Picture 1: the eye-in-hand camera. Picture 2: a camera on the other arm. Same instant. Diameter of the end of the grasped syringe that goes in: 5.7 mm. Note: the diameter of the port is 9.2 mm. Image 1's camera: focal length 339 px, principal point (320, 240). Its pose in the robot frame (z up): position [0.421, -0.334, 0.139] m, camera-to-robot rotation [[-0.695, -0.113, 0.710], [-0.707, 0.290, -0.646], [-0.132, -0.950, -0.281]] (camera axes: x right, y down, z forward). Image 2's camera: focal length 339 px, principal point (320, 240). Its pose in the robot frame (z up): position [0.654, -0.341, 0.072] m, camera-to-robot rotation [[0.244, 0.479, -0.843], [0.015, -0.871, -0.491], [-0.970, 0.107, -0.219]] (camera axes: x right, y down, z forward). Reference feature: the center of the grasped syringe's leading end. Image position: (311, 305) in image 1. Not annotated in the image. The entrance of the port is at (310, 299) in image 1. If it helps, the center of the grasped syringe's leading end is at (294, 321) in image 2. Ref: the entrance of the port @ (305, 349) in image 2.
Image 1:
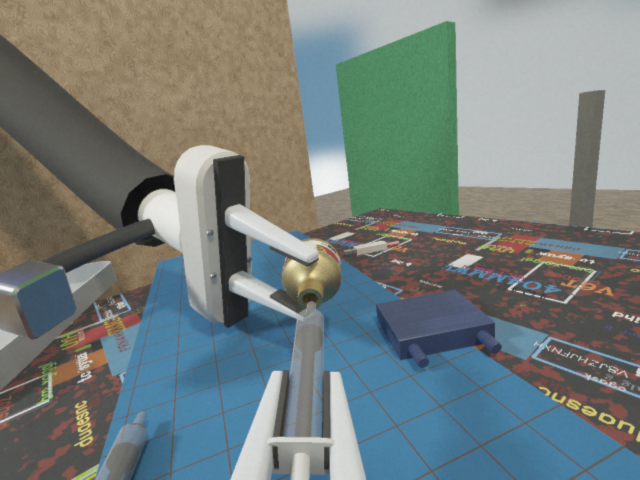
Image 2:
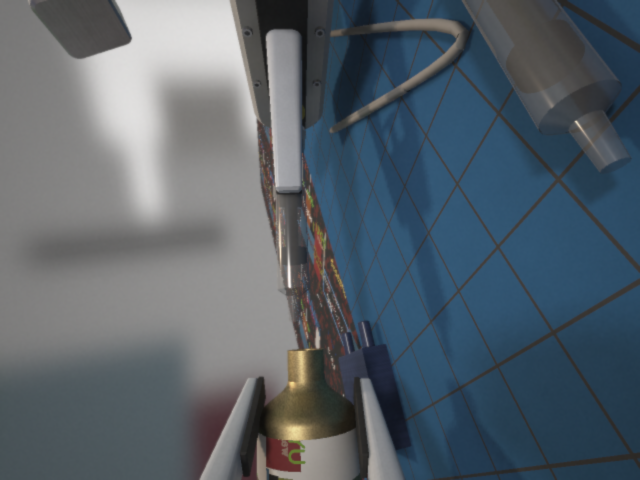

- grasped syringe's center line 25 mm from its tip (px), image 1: (309, 335)
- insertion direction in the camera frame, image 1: [0.02, -0.39, 0.92]
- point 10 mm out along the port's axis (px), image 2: (304, 323)
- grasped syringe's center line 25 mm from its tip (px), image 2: (292, 261)
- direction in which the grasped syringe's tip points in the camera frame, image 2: [0.05, 0.97, -0.25]
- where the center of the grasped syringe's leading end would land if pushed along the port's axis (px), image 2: (295, 350)
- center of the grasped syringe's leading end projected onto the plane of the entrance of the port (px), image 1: (312, 293)

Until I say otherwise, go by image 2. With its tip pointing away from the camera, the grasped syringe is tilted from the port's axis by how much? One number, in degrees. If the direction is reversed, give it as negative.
0

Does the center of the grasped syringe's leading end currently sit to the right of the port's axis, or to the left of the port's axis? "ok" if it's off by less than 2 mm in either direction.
left

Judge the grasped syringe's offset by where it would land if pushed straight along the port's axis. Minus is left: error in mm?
-3.9 mm

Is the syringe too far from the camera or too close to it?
Too far from the camera, by 1.4 mm.

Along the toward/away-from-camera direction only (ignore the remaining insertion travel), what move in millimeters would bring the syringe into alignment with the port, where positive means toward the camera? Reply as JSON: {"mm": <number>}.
{"mm": 1.4}
